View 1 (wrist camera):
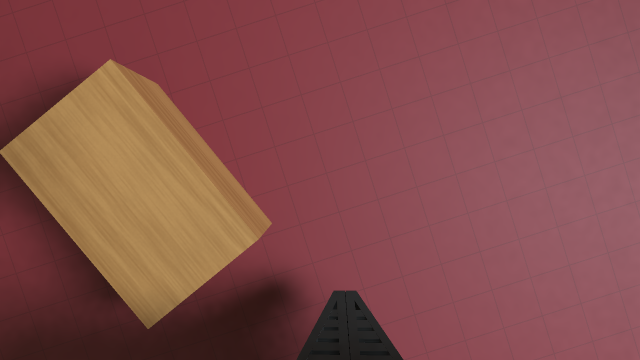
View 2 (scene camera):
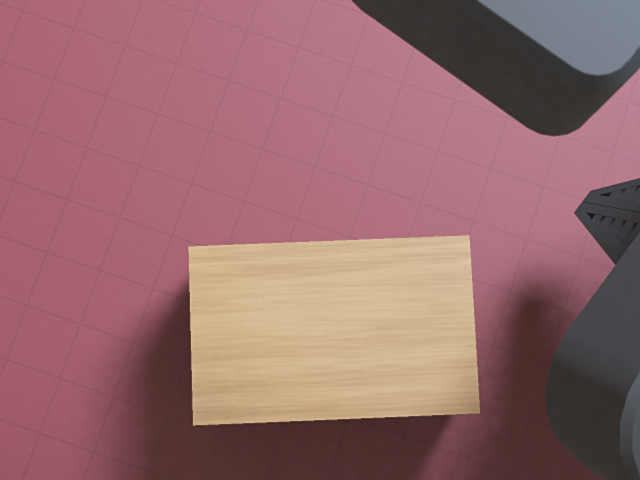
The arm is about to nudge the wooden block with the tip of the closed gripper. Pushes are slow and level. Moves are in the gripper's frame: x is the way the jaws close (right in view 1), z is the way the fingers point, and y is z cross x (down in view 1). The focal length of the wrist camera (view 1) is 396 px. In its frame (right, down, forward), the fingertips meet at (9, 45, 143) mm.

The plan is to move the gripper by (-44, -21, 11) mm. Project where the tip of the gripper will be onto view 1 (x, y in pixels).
(223, 236)

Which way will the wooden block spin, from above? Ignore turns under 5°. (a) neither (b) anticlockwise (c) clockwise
a

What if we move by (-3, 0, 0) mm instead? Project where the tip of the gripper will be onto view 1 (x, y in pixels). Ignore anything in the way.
(336, 303)

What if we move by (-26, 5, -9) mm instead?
(270, 333)

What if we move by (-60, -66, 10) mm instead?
(152, 119)
